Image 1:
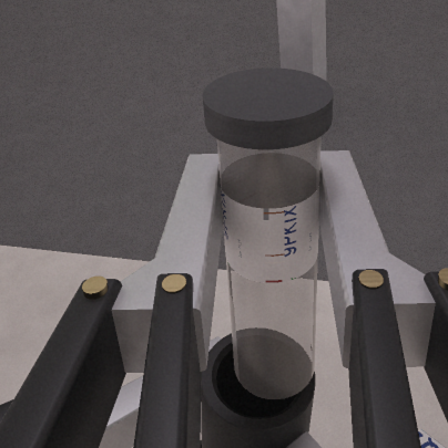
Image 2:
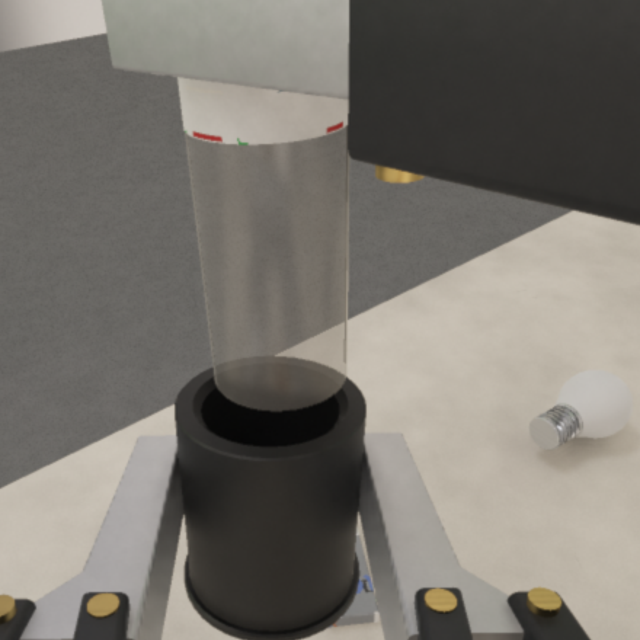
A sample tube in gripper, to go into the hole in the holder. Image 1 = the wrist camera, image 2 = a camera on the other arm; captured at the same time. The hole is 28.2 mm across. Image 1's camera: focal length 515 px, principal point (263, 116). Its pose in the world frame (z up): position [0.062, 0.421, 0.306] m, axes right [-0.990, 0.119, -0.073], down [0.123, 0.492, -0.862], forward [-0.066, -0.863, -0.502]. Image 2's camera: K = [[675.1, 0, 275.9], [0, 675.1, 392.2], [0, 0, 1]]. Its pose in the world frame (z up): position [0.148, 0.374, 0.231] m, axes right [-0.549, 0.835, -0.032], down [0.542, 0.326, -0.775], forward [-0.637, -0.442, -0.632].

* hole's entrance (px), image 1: (258, 373)
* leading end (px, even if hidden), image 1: (274, 363)
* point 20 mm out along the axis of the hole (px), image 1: (260, 332)
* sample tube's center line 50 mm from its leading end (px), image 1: (271, 248)
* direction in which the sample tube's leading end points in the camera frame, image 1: [0.03, 0.89, 0.45]
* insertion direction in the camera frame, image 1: [-0.04, 0.89, 0.45]
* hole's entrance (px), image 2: (270, 400)
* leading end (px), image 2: (280, 375)
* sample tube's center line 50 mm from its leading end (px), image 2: (266, 120)
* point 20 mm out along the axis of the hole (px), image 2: (269, 310)
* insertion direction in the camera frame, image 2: [0.00, 0.85, 0.53]
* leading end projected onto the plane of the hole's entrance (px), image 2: (280, 387)
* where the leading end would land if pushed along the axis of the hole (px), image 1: (274, 369)
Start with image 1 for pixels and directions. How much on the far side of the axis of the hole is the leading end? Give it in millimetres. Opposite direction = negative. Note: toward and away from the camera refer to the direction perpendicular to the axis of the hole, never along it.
2
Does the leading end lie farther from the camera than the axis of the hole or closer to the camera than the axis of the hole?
farther
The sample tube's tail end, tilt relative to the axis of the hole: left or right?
left
